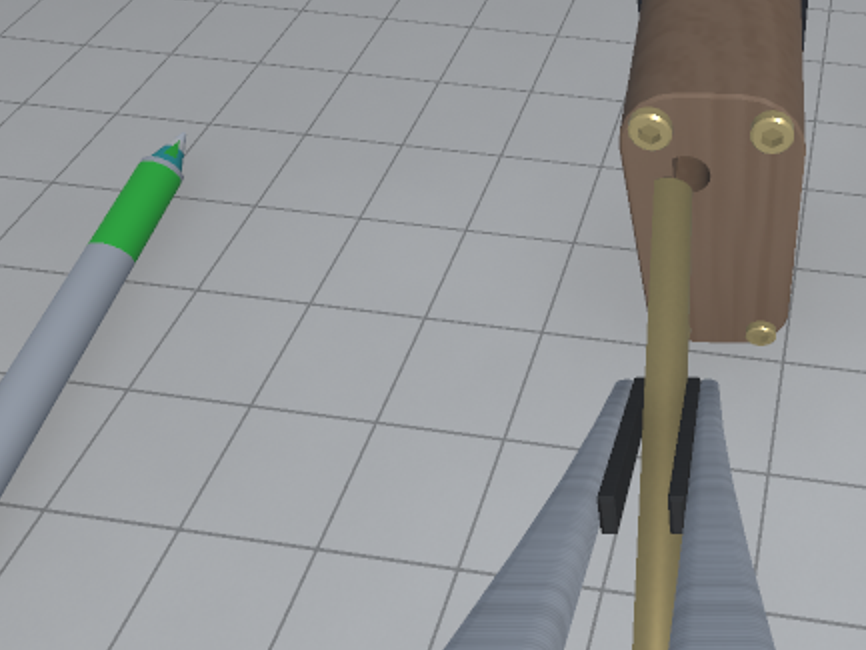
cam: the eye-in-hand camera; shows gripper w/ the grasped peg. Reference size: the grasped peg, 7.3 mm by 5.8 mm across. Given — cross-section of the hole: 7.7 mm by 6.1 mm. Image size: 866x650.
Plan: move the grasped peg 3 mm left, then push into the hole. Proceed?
Not yet. That move goes the wrong way. Swing the grasped peg's tail end 3° left and 12° to the near side, pivoting on its tip. Move the grasped peg 3 mm right. Then slide it straight in.

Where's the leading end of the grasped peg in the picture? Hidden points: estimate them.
[669, 189]

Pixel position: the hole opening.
[687, 174]

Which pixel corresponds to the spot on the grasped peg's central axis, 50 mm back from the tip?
[657, 500]

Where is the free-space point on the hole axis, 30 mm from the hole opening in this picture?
[673, 323]

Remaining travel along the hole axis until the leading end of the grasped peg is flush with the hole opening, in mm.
3 mm

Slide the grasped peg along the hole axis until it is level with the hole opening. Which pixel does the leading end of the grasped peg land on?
[671, 174]
